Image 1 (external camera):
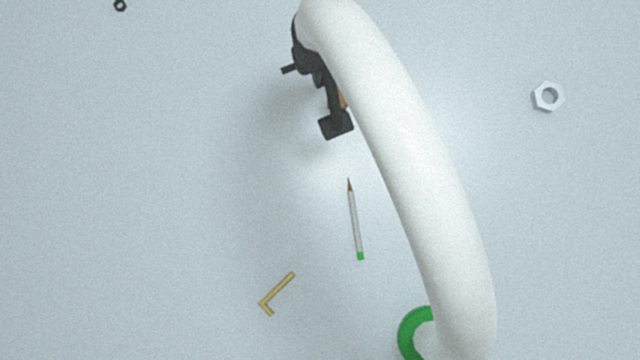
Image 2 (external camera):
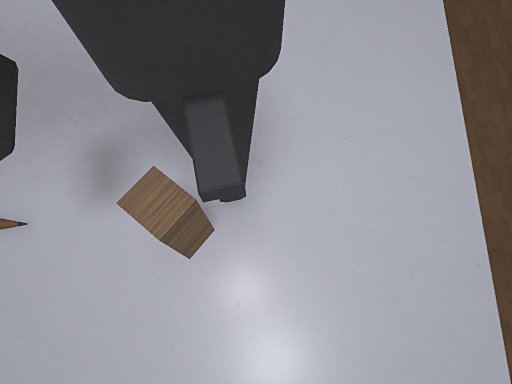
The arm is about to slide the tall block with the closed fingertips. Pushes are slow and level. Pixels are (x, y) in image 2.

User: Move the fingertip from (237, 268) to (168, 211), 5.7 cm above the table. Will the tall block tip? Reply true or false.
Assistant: true
